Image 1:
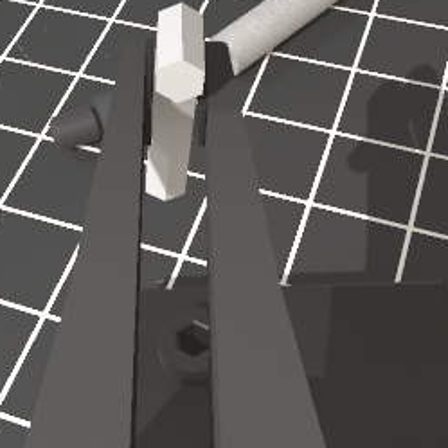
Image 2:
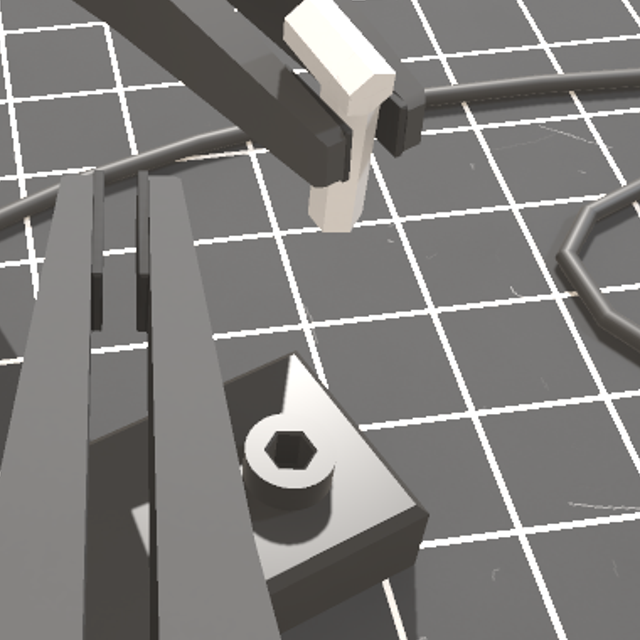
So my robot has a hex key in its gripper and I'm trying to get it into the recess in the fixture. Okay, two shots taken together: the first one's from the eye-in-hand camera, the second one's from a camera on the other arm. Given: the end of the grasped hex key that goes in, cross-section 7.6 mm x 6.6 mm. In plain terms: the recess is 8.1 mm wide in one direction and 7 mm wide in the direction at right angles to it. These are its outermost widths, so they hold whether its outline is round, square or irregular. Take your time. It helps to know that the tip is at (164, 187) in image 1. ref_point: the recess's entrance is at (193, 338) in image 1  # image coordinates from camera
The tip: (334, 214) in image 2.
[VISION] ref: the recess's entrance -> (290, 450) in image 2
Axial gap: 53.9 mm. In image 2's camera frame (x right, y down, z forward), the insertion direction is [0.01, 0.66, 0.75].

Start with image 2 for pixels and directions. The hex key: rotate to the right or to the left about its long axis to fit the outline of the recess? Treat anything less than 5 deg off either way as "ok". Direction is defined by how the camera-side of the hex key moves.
ok
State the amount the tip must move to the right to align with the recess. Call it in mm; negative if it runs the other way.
-1.3
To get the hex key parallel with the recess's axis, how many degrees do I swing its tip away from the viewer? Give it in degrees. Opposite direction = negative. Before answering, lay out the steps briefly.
If it were straight, the hex key would be seen about 46° from end-on
It's seen about 35° from end-on
Its back end leans 46 - 35 = 11° toward the viewer, so its tip points away from the viewer
Answer: -11
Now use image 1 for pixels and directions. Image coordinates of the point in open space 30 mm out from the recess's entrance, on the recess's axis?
(187, 260)
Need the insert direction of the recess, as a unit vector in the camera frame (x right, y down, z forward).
[0.05, 0.66, 0.74]
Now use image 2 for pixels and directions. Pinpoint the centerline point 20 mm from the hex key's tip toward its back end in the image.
(346, 126)
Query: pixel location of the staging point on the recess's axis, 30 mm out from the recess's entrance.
(307, 337)
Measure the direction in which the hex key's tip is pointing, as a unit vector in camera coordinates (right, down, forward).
[0.06, 0.50, 0.86]
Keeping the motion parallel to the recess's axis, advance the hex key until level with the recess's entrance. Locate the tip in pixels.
(300, 438)
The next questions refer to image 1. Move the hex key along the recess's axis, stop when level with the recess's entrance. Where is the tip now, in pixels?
(181, 344)
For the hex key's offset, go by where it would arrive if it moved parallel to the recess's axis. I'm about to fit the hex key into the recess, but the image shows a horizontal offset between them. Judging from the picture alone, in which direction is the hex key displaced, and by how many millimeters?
Left, 2.9 mm.
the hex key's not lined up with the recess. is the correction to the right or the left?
to the right
